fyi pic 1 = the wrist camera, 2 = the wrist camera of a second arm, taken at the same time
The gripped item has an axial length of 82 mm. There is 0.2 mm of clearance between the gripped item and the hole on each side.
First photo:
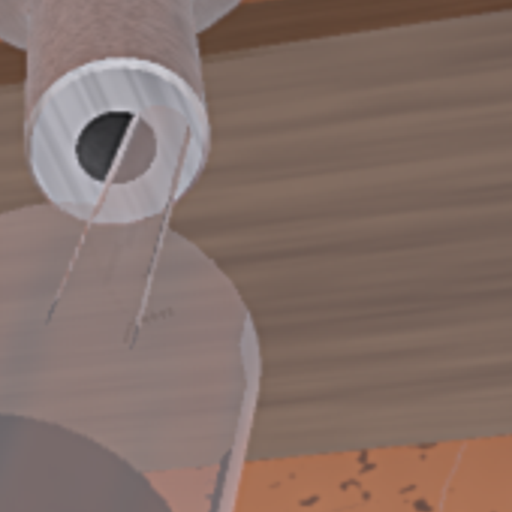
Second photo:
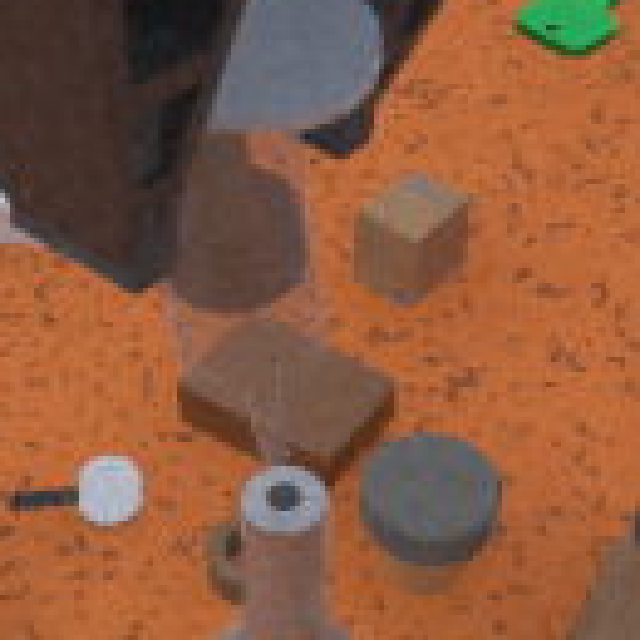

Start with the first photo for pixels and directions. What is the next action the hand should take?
Tilt the gripped item's tail end 11 deg right, pivoting on its tip. Shift the gripped item 2.4 mm left and 2.5 mm away from the camera. Then push it straight in.
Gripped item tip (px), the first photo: (159, 134)
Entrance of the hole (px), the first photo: (116, 148)
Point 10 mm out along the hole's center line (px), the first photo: (120, 233)
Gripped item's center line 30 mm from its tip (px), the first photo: (49, 448)
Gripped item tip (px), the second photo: (275, 454)
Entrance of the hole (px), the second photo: (284, 496)
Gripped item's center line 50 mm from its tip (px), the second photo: (218, 178)
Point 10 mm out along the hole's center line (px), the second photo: (284, 441)
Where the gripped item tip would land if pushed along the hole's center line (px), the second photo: (275, 476)
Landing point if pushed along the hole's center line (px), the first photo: (156, 102)
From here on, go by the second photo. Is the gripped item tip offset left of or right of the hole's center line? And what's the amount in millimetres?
Left, 1.1 mm
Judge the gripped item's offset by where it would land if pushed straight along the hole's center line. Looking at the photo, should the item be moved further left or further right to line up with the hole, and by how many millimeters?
Further right, 1.1 mm
